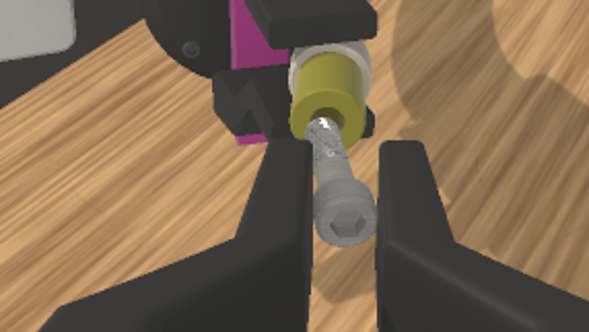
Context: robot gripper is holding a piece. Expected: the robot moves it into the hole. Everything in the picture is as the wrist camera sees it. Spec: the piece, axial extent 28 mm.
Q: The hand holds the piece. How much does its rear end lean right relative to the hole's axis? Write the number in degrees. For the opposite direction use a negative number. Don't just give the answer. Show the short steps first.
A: Leading end at (321, 131)
20 mm back along its center line: (339, 193)
If it were straight, that would be at (316, 195)
The difference has a component of 22.3 px right
At about 6.66 px/mm, that's 22.3 / 6.66 = 3.3 mm
Its rear end leans asin(3.3 / 20) = 9° that way, so its leading end points left
Final answer: 9

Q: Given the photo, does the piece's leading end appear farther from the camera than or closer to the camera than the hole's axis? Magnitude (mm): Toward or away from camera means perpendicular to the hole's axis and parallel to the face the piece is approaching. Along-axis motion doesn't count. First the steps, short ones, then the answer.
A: Leading end at (321, 131), hole at (327, 122)
Gap along the axis ≈ 8.5 mm
Pushed straight in, it lands at (323, 108)
Its miss has a component of 13.4 px closer to the camera
Scale that way ≈ 4.76 px/mm
Offset = 13.4 / 4.76 = 2.8 mm
Final answer: 2.8 mm closer

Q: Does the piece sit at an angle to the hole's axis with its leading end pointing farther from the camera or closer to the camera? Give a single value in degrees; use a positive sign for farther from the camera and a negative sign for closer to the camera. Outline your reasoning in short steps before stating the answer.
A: Leading end at (321, 131)
20 mm back along its center line: (339, 193)
If it were straight, that would be at (316, 195)
The difference has a component of 2.6 px closer to the camera
At about 5.39 px/mm, that's 2.6 / 5.39 = 0.5 mm
Its rear end leans asin(0.5 / 20) = 1° that way, so its leading end points farther from the camera
Final answer: 1

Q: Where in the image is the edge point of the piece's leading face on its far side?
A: (320, 146)

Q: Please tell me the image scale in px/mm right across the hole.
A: 5.5

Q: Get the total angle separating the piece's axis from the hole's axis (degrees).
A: 10

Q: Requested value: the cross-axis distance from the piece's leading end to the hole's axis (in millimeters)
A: 3.0
